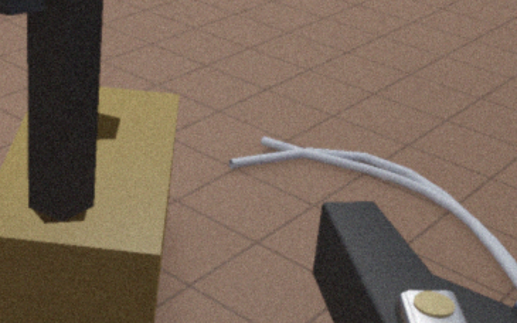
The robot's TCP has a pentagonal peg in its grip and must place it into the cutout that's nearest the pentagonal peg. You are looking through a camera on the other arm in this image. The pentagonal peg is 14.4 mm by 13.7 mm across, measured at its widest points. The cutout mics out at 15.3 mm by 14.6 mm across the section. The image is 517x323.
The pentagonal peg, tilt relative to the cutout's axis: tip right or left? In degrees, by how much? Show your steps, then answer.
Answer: Tip at (60, 200)
30 mm back along its center line: (63, 79)
If it were straight, that would be at (64, 75)
The difference has a component of 1.4 px left
At about 4.94 px/mm, that's 1.4 / 4.94 = 0.3 mm
Its top leans asin(0.3 / 30) = 1° that way, so its tip points right
=> right, 1°

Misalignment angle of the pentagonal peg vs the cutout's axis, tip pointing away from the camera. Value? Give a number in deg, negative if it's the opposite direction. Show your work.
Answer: Tip at (60, 200)
30 mm back along its center line: (63, 79)
If it were straight, that would be at (64, 75)
The difference has a component of 4.0 px toward the camera
At about 2.02 px/mm, that's 4.0 / 2.02 = 2.0 mm
Its top leans asin(2.0 / 30) = 4° that way, so its tip points away from the camera
=> 4

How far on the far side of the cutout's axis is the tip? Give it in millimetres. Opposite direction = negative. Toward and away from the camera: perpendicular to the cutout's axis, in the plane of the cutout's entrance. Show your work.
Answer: Tip at (60, 200), cutout at (60, 207)
Gap along the axis ≈ 10.8 mm
Pushed straight in, it lands at (59, 241)
Its miss has a component of 33.8 px toward the camera
Scale that way ≈ 2.36 px/mm
Offset = 33.8 / 2.36 = 14.3 mm
=> -14.3
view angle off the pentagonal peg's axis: 54°
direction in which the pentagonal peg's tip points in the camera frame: [-0.04, 0.83, 0.56]
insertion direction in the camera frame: [-0.05, 0.86, 0.50]
